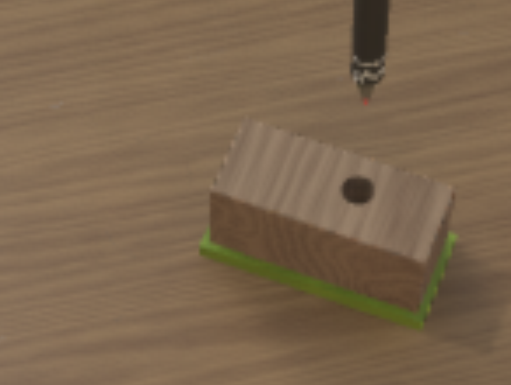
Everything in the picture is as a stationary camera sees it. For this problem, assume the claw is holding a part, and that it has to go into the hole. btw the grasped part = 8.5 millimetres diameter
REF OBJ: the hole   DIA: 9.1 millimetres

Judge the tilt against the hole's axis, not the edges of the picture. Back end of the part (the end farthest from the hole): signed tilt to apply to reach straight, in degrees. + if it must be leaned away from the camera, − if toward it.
5°

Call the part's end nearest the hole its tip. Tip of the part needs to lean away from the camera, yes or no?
No
